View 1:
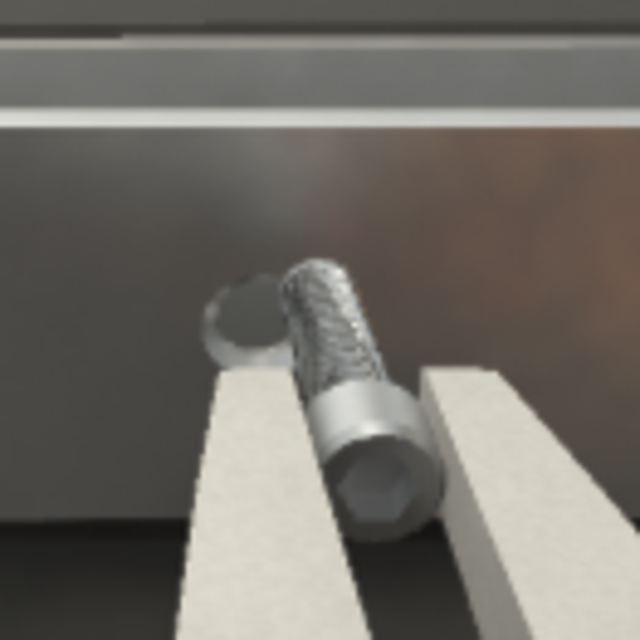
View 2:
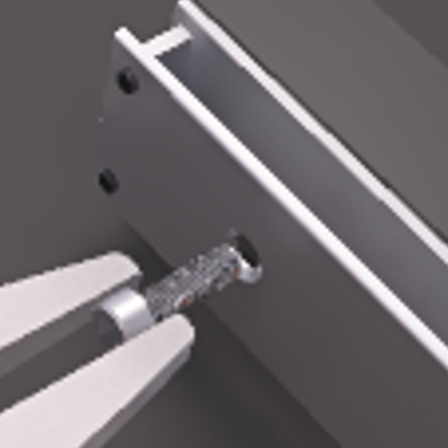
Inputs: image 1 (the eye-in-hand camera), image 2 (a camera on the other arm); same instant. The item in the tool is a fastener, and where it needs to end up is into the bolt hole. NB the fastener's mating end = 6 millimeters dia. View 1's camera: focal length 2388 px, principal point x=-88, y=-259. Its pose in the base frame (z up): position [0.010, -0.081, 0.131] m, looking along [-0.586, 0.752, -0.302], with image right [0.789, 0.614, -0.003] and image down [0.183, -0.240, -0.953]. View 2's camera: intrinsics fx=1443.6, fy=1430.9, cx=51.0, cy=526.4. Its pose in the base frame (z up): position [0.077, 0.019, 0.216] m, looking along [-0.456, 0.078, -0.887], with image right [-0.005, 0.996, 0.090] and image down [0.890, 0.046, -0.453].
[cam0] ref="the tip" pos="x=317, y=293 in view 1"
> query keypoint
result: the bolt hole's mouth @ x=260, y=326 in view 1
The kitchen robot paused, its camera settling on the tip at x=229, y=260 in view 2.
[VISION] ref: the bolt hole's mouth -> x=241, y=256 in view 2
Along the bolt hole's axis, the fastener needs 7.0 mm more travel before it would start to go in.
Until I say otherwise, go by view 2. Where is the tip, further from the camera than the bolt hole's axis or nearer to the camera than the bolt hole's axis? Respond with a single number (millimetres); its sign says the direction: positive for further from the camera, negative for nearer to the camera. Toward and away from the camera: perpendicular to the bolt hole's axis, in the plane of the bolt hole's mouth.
-8
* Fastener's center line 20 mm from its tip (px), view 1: x=365, y=449
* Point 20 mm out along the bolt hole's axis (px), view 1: x=300, y=478
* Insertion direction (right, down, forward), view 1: [0.00, -0.30, 0.95]
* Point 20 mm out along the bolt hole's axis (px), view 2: x=147, y=312
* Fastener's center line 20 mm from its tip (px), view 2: x=131, y=319
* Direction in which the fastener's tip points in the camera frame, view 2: [0.79, -0.51, 0.34]
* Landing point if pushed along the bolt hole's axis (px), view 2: x=262, y=241
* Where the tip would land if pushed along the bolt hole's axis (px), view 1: x=302, y=246

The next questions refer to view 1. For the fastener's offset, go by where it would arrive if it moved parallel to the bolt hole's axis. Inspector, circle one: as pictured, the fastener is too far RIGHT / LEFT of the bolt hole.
Right
